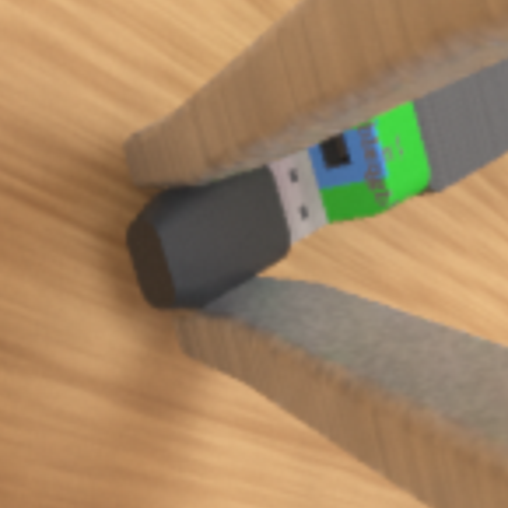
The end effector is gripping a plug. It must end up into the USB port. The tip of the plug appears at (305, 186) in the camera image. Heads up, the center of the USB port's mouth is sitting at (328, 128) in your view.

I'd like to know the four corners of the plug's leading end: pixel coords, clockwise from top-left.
(281, 149), (306, 144), (328, 223), (303, 228)
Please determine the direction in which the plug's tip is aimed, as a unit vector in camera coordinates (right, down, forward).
[0.58, -0.29, 0.76]
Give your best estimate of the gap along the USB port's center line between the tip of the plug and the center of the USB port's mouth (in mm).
9
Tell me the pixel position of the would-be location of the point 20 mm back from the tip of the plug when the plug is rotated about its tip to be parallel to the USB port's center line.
(229, 221)
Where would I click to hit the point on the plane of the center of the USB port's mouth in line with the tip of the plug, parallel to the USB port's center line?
(334, 173)
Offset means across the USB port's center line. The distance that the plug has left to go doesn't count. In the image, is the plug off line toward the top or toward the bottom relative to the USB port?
Toward the bottom
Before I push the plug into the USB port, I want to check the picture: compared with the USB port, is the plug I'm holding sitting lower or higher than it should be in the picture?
lower
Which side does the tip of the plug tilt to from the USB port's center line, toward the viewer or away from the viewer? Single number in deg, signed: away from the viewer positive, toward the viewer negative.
0
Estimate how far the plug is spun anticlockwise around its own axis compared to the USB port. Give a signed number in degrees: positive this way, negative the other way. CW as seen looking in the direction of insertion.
0
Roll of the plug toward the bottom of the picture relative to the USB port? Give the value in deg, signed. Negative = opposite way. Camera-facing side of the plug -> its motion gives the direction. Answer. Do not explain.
0
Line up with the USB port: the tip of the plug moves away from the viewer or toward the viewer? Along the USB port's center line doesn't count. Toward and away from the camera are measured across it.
Toward
